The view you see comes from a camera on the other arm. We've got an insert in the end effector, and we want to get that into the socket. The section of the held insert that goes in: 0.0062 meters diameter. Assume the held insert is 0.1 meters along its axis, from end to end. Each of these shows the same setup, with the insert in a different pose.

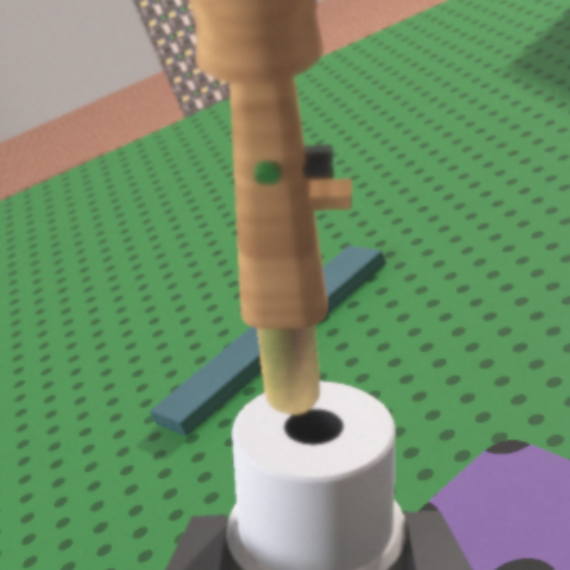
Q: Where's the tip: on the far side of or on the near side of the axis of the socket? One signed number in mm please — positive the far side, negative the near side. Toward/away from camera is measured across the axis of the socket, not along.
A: -2.8

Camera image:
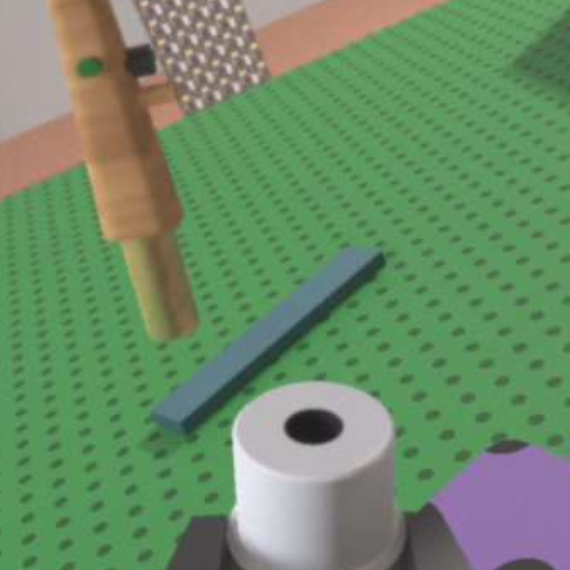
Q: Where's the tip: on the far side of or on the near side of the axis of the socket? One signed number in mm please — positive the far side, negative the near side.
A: 5.2

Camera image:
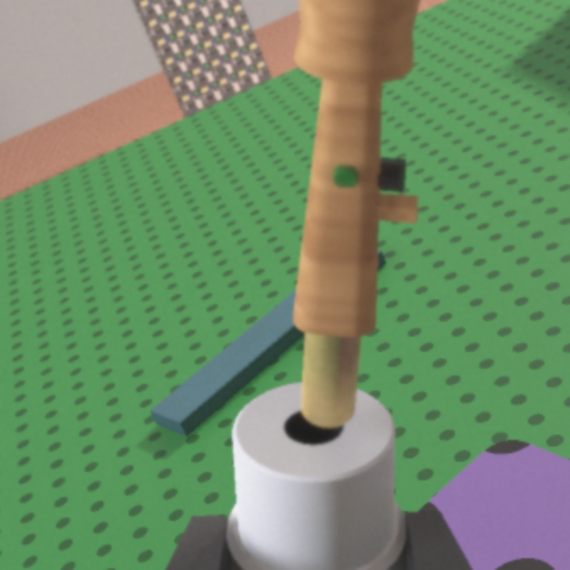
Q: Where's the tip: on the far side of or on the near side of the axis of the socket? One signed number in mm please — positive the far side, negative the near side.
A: -0.6

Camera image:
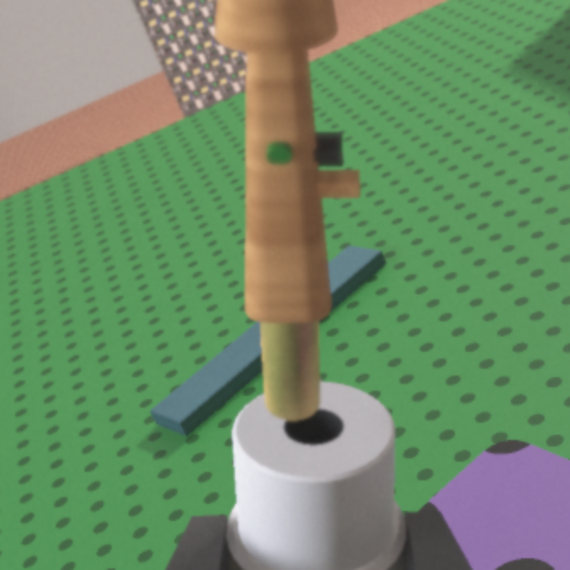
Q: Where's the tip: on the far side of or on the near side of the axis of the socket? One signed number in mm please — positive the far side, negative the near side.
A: -3.8

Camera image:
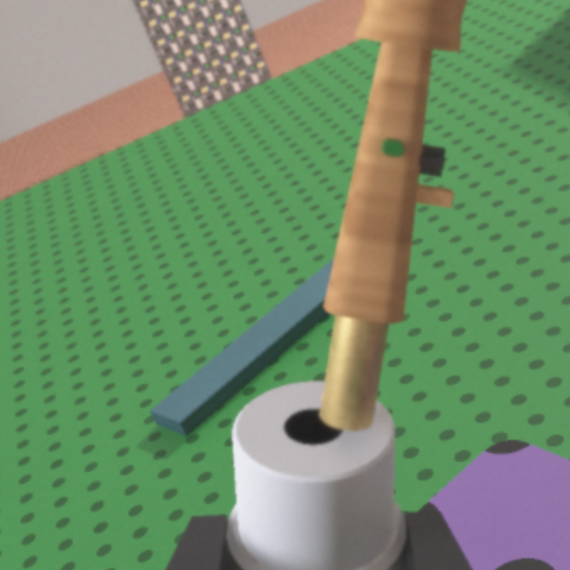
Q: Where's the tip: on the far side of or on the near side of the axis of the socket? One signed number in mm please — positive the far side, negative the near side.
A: -0.6

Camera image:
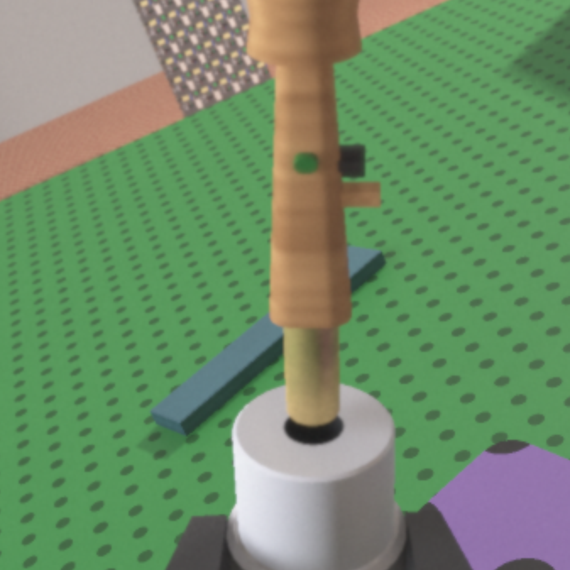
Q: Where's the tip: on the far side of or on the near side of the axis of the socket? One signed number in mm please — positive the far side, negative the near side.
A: 0.0

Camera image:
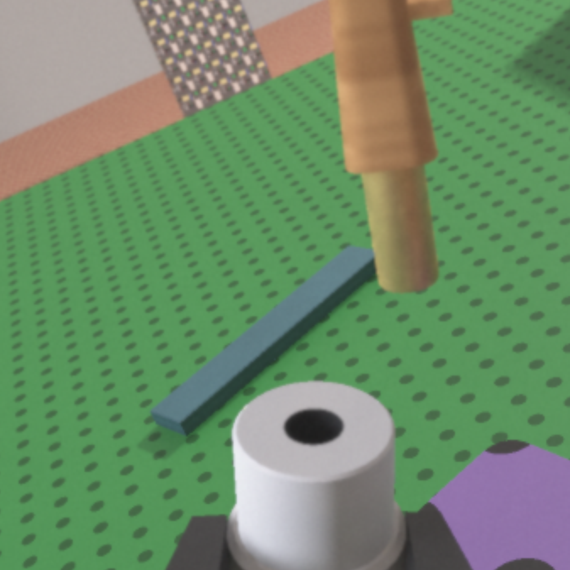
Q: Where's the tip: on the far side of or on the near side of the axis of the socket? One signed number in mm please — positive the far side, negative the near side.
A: -6.6

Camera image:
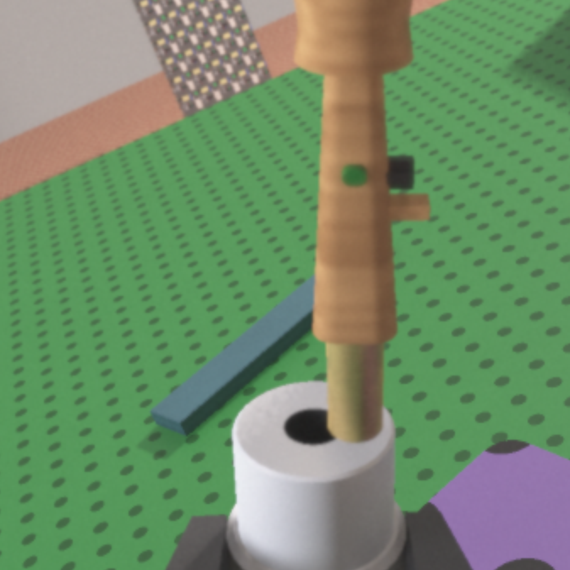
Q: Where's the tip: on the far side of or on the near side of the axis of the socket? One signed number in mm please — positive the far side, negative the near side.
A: -3.5
